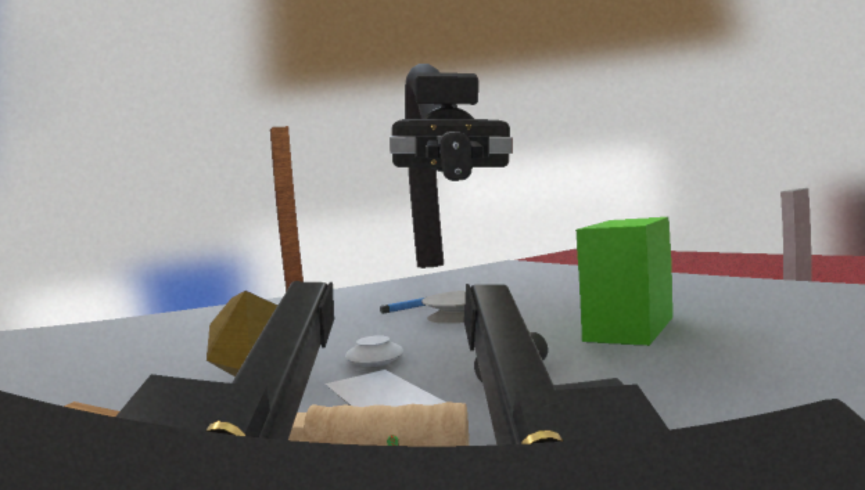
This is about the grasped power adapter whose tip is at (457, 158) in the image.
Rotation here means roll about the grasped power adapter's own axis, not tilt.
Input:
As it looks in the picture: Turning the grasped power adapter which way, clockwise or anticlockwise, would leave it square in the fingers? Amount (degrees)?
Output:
Clockwise, 5 deg
